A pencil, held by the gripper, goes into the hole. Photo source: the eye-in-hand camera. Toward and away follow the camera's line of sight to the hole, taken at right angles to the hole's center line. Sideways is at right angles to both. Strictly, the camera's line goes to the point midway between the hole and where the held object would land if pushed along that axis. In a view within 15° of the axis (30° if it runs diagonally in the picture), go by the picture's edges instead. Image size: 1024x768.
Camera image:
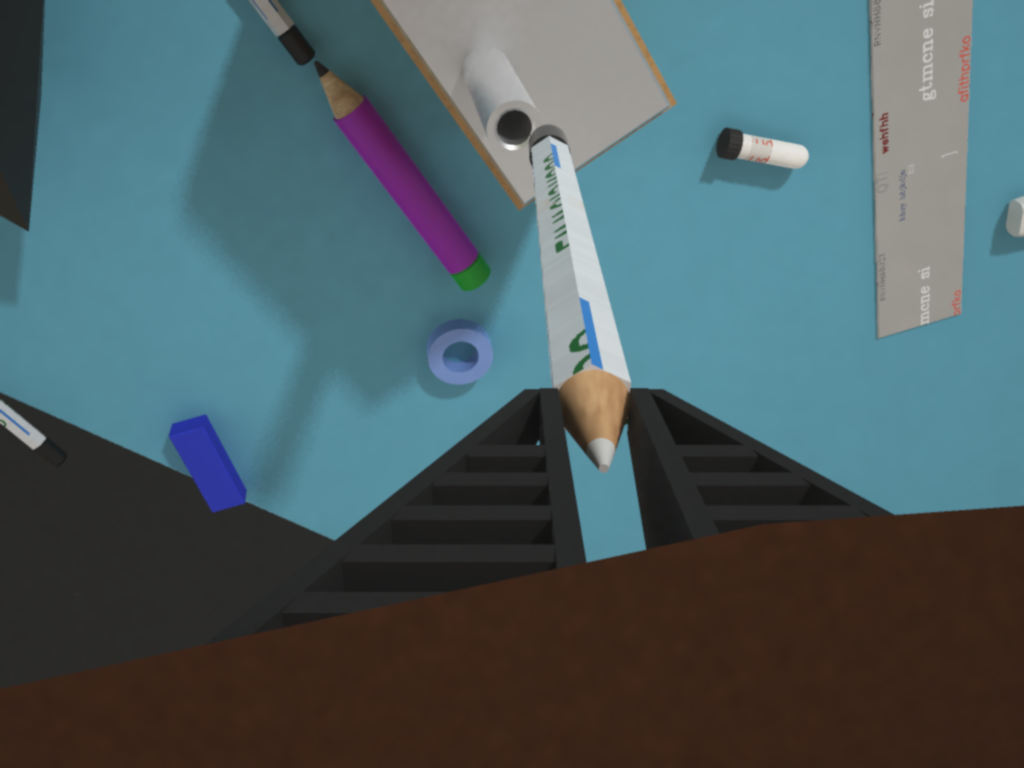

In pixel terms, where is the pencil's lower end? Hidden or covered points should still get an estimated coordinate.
(547, 143)
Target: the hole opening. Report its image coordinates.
(514, 129)
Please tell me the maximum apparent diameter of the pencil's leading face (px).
30 px
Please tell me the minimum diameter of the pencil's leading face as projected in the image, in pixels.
29 px
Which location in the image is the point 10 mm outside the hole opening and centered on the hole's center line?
(521, 142)
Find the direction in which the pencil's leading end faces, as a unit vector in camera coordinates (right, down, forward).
[0.00, -0.44, 0.90]
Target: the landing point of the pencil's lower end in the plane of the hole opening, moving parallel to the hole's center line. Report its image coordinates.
(524, 102)
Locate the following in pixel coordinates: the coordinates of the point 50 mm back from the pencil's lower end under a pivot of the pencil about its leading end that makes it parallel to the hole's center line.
(603, 242)
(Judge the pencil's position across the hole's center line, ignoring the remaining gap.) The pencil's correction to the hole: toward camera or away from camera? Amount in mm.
Away from camera, 4.4 mm.
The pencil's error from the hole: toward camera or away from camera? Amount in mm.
Toward camera, 4.4 mm.
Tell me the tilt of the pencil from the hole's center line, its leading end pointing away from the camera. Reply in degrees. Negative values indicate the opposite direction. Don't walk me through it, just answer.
+10
